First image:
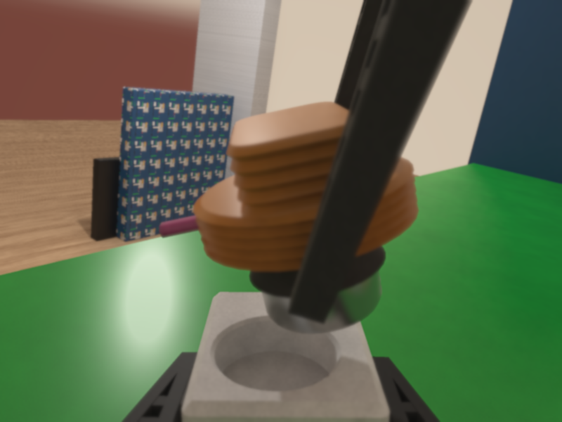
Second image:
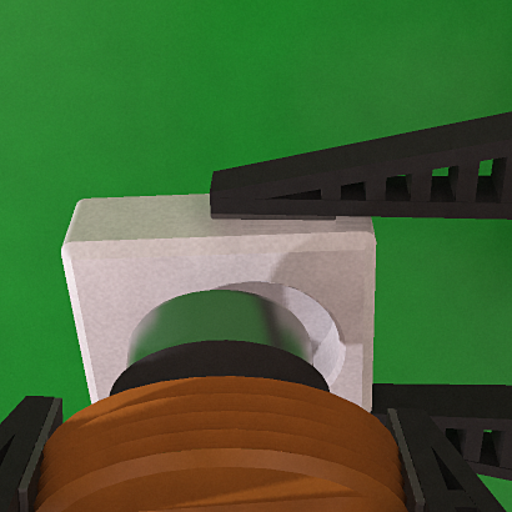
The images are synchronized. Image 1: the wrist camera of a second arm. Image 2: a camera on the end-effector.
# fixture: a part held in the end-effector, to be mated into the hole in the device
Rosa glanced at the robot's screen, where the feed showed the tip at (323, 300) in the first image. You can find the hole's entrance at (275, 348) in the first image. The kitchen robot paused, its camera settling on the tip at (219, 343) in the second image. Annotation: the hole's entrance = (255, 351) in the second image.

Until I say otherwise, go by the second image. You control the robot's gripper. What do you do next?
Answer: Tilt the part's back end 3 degrees left and 12 degrees toward the camera, pivoting on its tip. Move the part 6.3 mm right and 11.9 mm away from the camera. Then push it straight in.
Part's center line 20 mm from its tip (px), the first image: (310, 230)
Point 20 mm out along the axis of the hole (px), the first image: (276, 276)
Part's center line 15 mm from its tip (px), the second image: (220, 426)
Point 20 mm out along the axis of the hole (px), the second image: (255, 438)
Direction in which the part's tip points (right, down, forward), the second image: [-0.02, -0.66, 0.75]
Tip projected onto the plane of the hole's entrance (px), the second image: (222, 300)
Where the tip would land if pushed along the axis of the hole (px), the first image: (322, 337)
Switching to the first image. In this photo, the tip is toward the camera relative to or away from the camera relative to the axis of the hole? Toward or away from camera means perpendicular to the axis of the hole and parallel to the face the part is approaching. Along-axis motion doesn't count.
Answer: Away
